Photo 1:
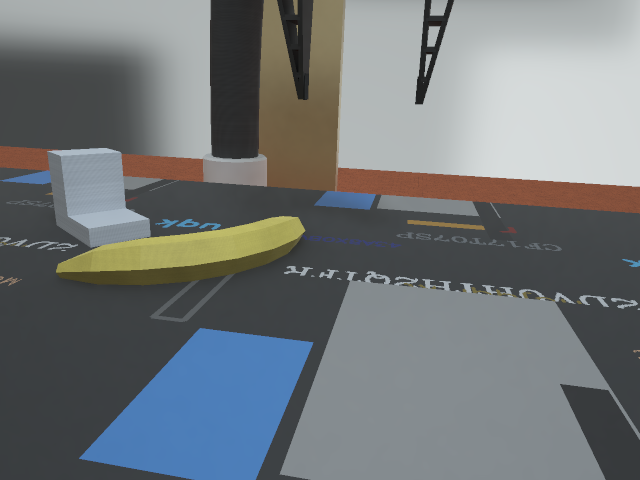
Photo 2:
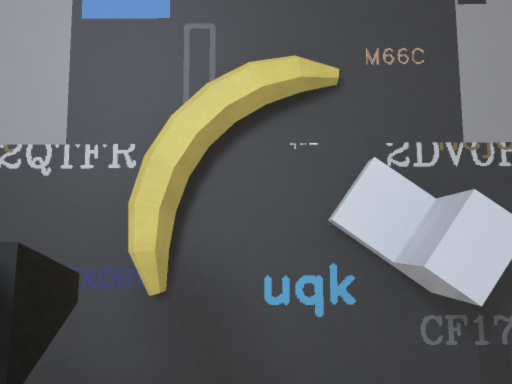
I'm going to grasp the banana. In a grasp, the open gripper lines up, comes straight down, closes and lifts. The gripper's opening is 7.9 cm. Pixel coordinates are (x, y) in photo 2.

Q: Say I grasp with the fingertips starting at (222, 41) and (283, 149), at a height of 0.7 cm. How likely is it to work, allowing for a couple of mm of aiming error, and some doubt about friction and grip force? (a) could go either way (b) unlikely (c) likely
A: c
